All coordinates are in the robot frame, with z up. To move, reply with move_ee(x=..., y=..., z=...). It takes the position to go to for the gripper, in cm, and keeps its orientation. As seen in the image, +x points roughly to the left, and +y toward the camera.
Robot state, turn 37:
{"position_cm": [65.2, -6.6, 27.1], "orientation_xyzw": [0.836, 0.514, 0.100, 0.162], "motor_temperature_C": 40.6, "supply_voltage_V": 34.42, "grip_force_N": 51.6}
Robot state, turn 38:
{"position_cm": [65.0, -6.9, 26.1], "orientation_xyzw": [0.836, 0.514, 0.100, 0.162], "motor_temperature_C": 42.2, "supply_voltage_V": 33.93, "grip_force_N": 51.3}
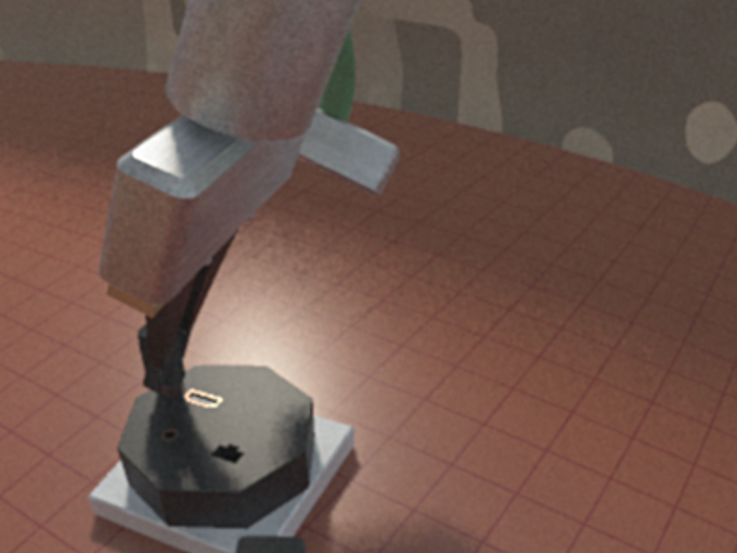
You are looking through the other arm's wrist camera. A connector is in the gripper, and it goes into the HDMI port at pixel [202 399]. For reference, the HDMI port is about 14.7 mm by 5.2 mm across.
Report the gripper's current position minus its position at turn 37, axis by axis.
[-0.2, -0.3, -1.0]
